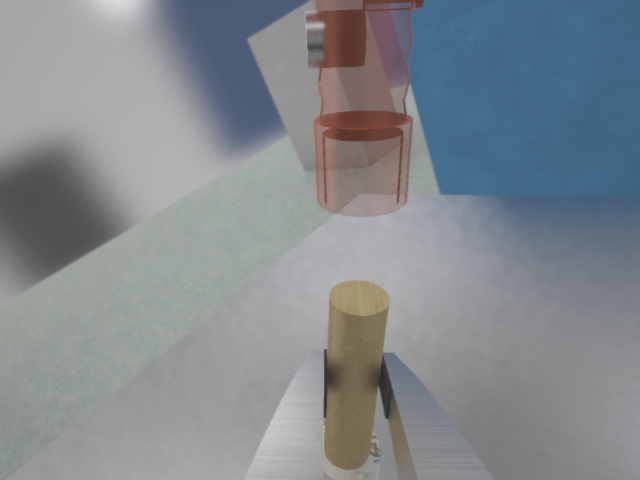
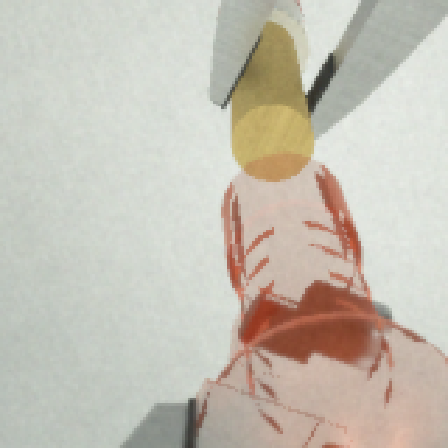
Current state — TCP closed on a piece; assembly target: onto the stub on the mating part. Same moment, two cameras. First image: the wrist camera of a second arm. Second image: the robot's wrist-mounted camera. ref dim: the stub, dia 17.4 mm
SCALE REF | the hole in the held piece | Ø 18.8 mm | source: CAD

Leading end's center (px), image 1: (361, 199)
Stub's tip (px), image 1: (359, 296)
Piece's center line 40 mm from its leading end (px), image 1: (364, 16)
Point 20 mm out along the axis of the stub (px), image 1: (364, 235)
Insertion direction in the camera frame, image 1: [-0.02, 0.88, 0.48]
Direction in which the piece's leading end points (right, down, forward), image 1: [0.04, 0.88, 0.48]
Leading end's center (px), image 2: (283, 209)
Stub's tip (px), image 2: (272, 143)
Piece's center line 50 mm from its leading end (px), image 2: (318, 364)
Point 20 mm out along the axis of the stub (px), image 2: (276, 181)
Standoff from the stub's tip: 29.8 mm
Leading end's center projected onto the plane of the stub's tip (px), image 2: (276, 150)
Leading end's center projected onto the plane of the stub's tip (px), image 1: (354, 294)

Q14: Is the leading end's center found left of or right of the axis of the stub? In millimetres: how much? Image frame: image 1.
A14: Left, 1.5 mm

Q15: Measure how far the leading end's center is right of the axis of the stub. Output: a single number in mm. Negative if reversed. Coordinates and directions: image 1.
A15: -1.5

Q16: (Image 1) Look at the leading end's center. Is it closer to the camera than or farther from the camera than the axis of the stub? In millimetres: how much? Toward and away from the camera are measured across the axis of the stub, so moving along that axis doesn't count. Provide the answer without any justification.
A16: Farther, 0.8 mm

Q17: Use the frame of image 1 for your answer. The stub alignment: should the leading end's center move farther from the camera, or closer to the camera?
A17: Closer
